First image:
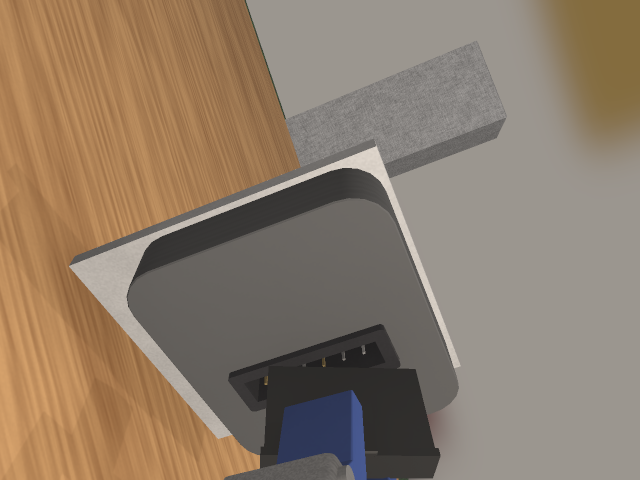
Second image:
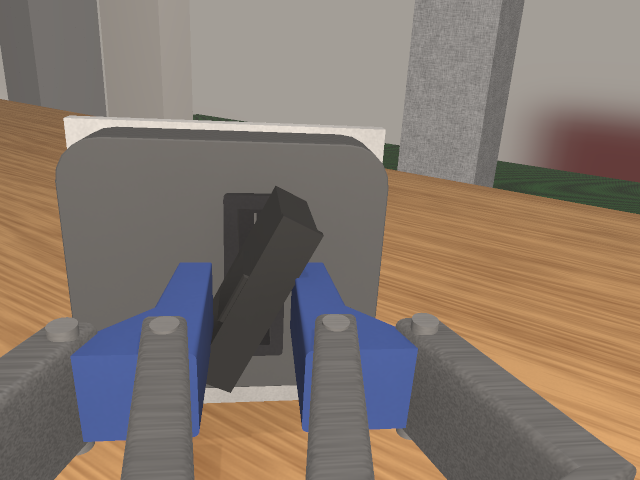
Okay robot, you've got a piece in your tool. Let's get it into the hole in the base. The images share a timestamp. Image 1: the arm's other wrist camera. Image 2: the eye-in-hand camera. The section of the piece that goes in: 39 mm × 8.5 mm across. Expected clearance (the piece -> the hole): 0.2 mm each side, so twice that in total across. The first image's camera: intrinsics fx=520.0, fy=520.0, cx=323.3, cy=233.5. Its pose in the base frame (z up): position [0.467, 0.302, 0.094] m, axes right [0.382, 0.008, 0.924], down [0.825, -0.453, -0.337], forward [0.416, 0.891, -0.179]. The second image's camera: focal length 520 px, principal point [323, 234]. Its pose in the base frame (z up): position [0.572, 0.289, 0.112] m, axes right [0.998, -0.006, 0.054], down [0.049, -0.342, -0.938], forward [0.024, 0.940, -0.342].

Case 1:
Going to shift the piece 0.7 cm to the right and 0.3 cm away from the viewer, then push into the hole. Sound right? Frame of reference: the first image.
Not yet. That move goes the wrong way. Turn the piece 27° anticlockwise, as seen from its tail end. Move the piece 0.7 cm to the left and 0.3 cm away from the viewer. Then slide it straight in.

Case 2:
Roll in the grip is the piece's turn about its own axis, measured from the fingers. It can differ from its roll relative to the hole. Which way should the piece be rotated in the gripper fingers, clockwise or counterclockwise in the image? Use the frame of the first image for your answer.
Counterclockwise
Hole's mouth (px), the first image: [314, 373]
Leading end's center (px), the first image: [341, 377]
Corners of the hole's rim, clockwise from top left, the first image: [243, 383], [375, 341], [385, 362], [257, 402]
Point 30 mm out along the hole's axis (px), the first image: [317, 473]
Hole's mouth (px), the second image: [254, 280]
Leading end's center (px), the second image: [253, 259]
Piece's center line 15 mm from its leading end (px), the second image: [254, 286]
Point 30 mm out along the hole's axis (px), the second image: [254, 341]
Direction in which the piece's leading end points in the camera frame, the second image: [-0.14, -0.35, 0.93]
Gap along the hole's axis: 0.5 cm
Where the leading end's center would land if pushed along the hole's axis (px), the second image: [253, 252]
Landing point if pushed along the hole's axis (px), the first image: [340, 363]

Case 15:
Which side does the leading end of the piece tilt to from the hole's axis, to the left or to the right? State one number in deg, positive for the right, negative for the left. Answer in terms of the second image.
-1

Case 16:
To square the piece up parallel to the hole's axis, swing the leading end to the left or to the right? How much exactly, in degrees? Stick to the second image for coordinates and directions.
1° right

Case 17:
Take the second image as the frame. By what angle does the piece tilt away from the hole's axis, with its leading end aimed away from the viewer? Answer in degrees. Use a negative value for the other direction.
0
